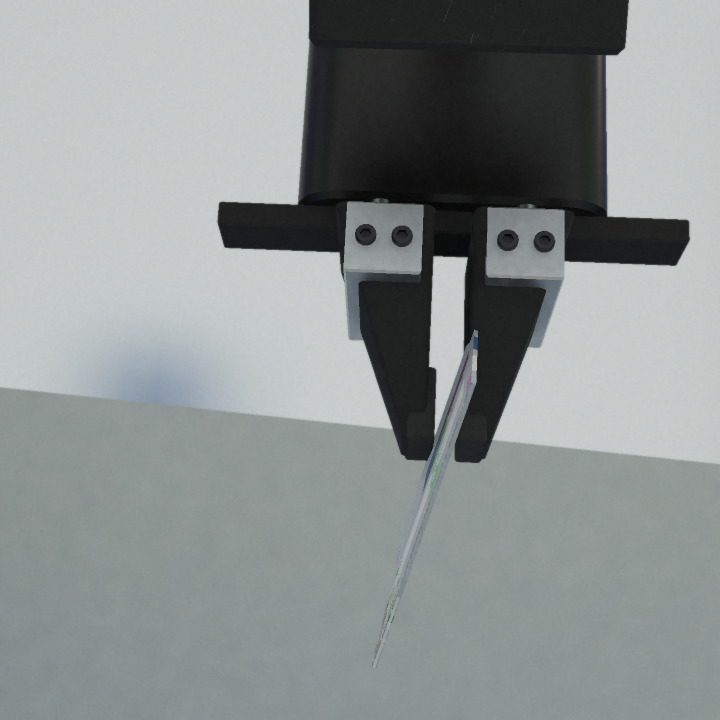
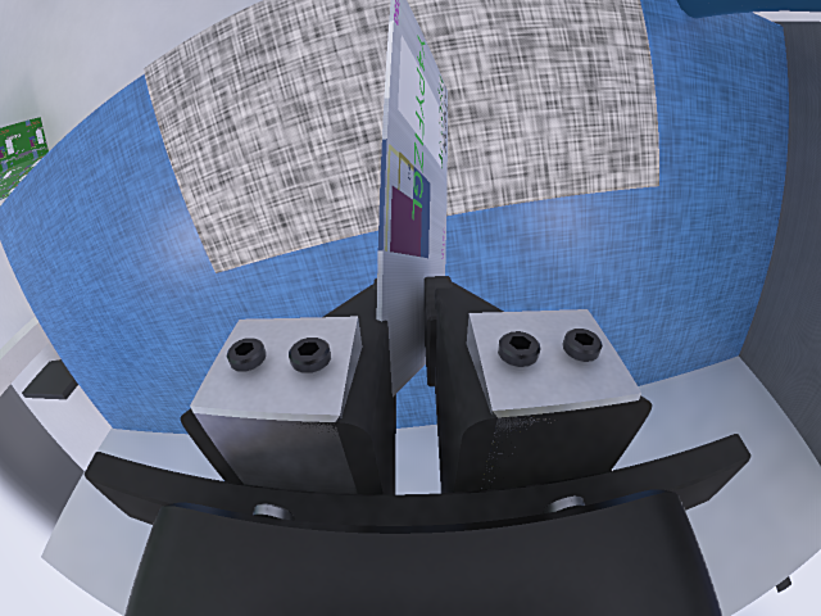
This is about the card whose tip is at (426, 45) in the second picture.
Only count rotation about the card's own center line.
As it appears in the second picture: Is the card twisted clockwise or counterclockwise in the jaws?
counterclockwise
